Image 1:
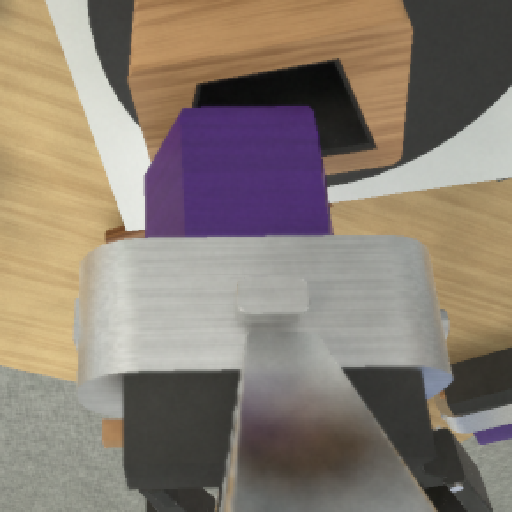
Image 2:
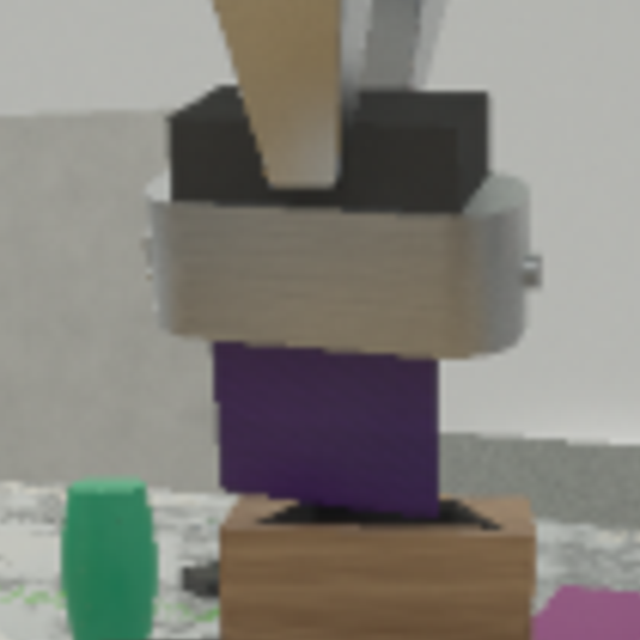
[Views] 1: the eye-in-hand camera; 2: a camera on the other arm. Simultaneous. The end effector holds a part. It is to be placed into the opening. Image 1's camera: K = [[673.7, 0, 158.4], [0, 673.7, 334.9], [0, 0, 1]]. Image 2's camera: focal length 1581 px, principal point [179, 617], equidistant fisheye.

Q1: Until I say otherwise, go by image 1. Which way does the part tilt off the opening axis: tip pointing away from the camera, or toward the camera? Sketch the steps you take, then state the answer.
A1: If it were straight, the part would be seen about 38° from end-on
It's seen about 53° from end-on
Its tail end leans 53 - 38 = 15° away from the camera, so its tip points toward the camera
=> toward

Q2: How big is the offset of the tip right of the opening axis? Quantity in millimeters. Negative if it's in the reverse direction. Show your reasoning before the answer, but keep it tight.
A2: Tip at [239, 138], opening at [271, 120]
Gap along the axis ≈ 4.8 mm
Pushed straight in, it lands at [238, 122]
Its miss has a component of 32.6 px left
Scale that way ≈ 5.34 px/mm
Offset = 32.6 / 5.34 = 6.1 mm
=> -6.1

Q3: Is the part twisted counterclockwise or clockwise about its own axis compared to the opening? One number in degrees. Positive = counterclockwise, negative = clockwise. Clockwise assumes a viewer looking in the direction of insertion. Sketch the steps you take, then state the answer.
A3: Across its tip, its midline runs from [152, 139] to [327, 137]
Matched to the opening, that would run from [154, 151] to [329, 124]
So it's rolled about 13° clockwise
=> -13
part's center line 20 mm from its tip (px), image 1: [247, 232]
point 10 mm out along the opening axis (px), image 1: [275, 155]
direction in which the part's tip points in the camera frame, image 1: [-0.02, -0.93, 0.36]
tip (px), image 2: [344, 481]
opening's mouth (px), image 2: [381, 512]
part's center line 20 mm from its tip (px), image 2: [341, 367]
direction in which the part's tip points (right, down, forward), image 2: [0.07, 0.86, 0.51]
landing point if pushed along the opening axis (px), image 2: [344, 510]

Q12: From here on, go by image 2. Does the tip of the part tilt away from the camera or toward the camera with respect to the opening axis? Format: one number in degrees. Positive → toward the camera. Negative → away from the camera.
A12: -15
